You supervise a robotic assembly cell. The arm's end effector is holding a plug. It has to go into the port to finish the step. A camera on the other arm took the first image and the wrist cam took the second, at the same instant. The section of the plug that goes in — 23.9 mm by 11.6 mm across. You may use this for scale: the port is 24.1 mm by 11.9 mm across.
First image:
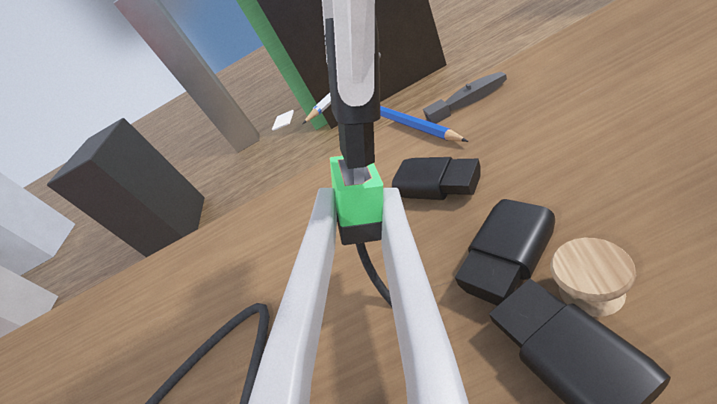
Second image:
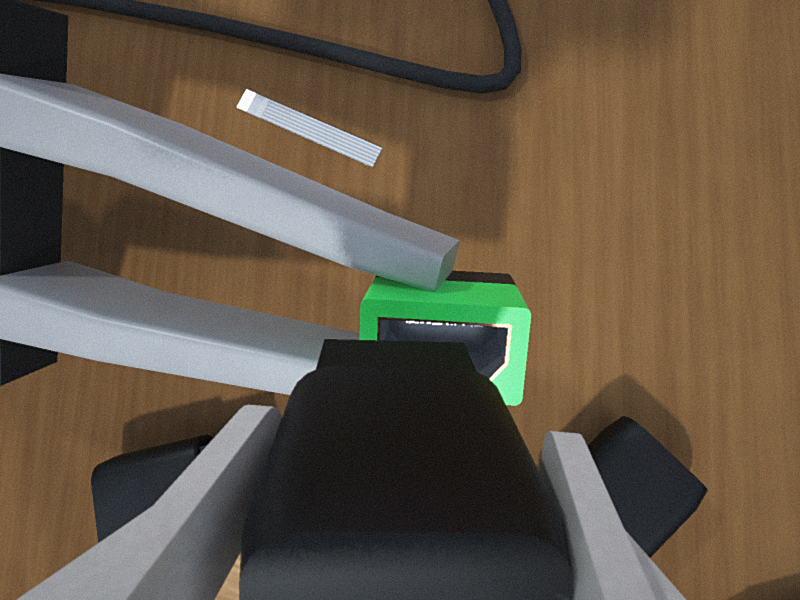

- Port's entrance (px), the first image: (354, 170)
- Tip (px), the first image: (357, 157)
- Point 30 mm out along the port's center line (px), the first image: (352, 106)
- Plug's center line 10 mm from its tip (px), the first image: (355, 134)
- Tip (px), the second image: (393, 371)
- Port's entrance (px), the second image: (442, 352)
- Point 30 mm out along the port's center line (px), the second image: (441, 428)
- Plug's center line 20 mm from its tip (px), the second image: (396, 427)
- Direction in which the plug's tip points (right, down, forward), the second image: [-0.03, -0.26, 0.96]
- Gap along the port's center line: 10.8 mm
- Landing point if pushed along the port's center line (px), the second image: (398, 350)
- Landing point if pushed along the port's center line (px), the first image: (358, 179)
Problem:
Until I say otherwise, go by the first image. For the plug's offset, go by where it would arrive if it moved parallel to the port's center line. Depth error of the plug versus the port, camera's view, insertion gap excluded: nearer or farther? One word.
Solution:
nearer
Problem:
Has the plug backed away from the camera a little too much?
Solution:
No
